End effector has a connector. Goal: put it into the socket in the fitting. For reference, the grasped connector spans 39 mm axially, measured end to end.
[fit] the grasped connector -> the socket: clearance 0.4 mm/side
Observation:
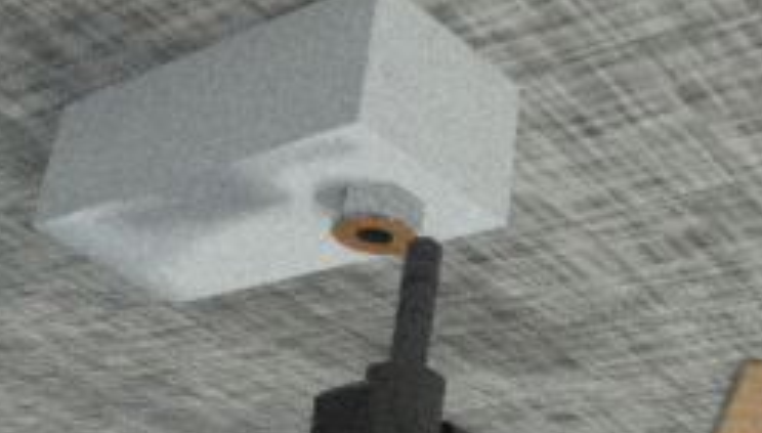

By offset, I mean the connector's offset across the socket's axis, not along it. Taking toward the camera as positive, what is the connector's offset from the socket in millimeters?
19 mm
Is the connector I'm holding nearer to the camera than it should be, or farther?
It's nearer than it should be.
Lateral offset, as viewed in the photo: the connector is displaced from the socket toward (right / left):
Right
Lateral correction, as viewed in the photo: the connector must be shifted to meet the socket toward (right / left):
Left
